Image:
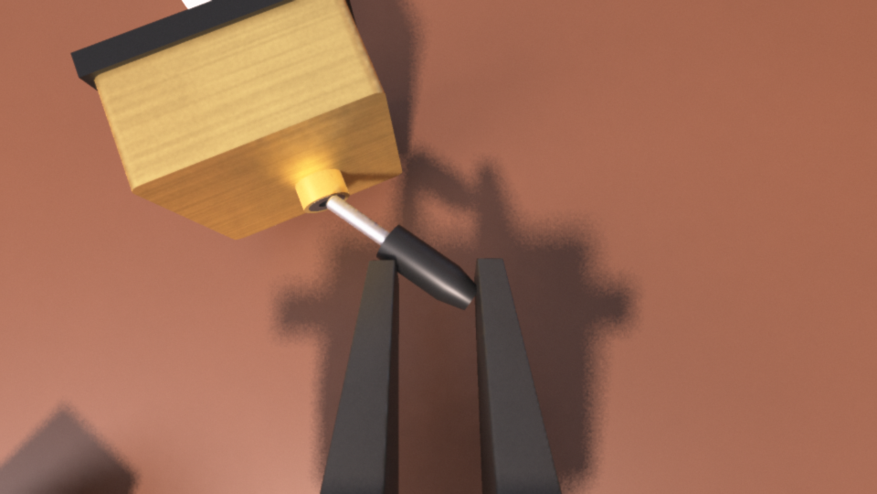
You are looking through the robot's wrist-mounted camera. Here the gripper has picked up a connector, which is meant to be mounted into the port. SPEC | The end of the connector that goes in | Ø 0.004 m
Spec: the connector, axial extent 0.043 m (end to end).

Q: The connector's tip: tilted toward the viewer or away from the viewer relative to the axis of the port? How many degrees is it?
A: away, 4°
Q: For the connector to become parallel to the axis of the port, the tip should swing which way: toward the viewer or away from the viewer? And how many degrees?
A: toward, 4°
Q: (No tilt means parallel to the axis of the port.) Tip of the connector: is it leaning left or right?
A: Left.
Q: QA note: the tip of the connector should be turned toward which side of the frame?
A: Right
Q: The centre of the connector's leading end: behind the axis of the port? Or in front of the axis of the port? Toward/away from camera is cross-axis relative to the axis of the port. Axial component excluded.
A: in front
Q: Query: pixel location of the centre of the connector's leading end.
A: [330, 200]
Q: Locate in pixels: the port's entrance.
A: [327, 202]
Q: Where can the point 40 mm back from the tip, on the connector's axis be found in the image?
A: [461, 292]
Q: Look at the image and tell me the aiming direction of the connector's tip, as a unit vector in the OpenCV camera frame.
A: [-0.82, -0.57, 0.09]
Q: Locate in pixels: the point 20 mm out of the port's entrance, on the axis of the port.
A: [354, 272]
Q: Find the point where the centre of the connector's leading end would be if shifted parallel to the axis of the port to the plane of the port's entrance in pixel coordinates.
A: [327, 193]
